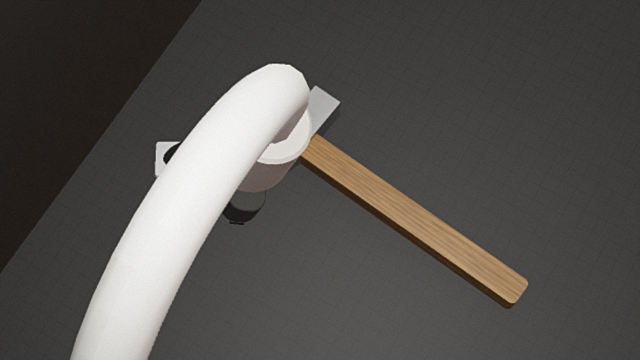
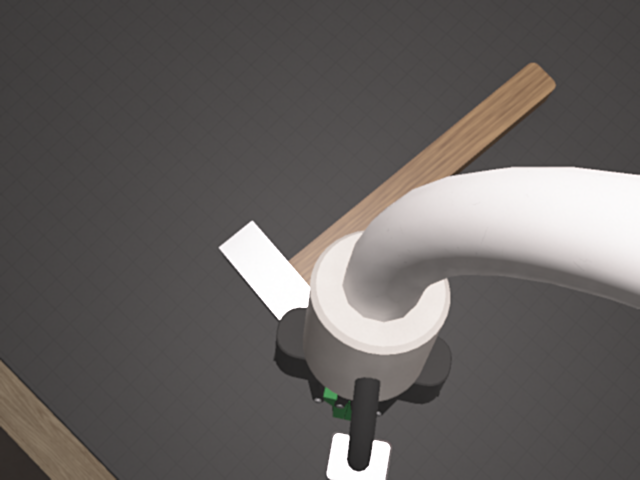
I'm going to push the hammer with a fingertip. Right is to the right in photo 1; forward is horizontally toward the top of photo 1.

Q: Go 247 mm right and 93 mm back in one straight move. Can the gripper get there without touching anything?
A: No.
